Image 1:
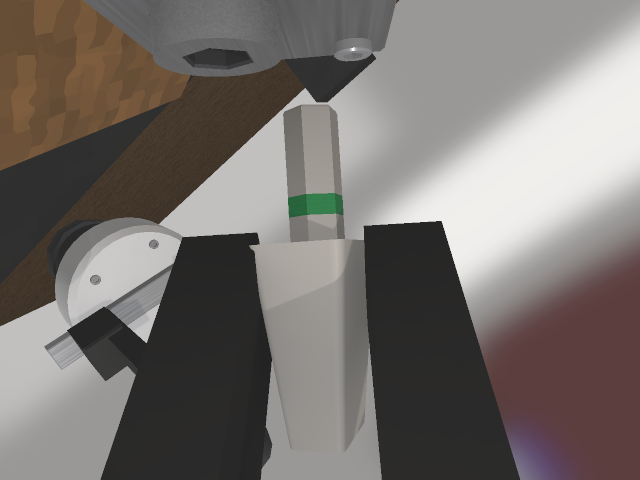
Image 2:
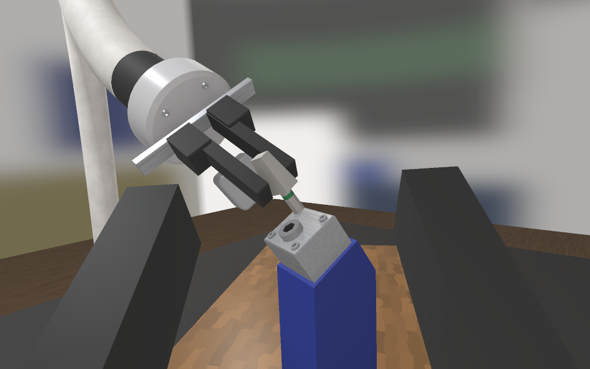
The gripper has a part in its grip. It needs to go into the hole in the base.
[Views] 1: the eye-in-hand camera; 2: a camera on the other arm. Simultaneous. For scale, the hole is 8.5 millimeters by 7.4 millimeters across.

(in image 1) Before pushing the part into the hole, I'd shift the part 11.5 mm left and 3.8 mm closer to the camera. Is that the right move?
No. Tilt the part's rear end 5.7 degrees farther from the camera, pivoting on its tip. Turn it 14.6 degrees clockwise, as seen from its rear end. Then make that move, and guide it straight in.

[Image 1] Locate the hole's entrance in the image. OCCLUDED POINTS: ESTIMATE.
(219, 59)

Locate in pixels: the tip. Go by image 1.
(310, 111)

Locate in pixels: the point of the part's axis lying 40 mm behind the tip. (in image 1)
(327, 404)

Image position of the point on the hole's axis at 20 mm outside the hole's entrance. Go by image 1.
(231, 216)

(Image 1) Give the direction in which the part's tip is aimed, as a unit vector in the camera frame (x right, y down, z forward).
[-0.06, -1.00, 0.03]

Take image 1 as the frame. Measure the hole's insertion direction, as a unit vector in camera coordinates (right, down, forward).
[-0.07, -1.00, -0.07]

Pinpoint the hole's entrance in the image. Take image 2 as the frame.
(288, 227)

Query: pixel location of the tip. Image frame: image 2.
(299, 210)

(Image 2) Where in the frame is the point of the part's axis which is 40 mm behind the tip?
(262, 161)

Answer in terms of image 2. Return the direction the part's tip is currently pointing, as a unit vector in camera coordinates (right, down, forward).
[0.56, 0.77, 0.30]

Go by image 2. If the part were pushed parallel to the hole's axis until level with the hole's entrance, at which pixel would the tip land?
(304, 217)

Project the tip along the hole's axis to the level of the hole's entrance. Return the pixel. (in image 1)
(307, 64)
